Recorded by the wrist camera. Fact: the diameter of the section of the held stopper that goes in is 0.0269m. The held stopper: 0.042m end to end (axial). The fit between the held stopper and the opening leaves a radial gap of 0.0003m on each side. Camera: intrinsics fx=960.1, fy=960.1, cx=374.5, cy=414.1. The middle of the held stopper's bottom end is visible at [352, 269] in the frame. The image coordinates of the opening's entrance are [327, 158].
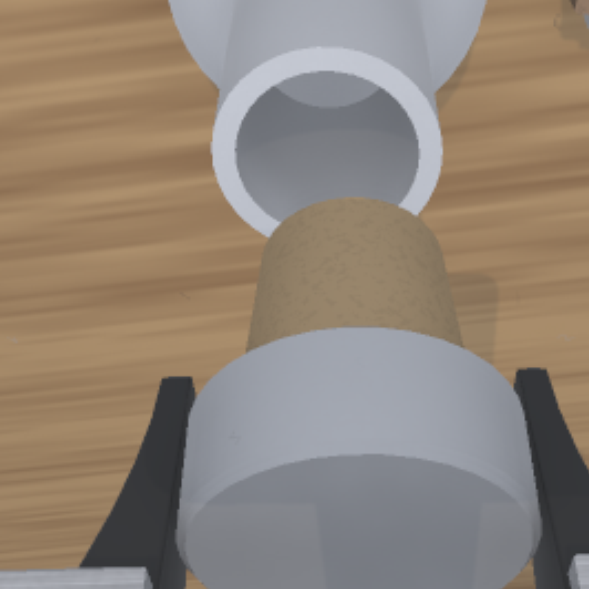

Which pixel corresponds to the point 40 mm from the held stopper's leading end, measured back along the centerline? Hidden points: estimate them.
[359, 535]
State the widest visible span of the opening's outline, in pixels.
184 px
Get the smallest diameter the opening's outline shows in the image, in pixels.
162 px
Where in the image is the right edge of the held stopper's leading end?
[442, 268]
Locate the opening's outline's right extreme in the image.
[419, 158]
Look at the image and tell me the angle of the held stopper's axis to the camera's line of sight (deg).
44°
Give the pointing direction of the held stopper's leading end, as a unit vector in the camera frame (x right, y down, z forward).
[-0.03, -0.79, 0.61]
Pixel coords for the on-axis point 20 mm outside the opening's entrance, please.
[327, 237]
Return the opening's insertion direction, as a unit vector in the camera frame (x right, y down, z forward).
[-0.03, -0.72, 0.70]
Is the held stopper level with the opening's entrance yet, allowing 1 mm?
No
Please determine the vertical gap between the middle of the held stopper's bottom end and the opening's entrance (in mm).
26.7 mm
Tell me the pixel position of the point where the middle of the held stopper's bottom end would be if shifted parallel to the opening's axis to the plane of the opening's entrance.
[349, 159]
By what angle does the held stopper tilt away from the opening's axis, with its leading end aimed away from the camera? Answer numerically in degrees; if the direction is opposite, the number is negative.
-7
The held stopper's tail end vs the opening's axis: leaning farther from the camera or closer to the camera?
Farther
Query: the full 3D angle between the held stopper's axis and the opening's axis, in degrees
7°
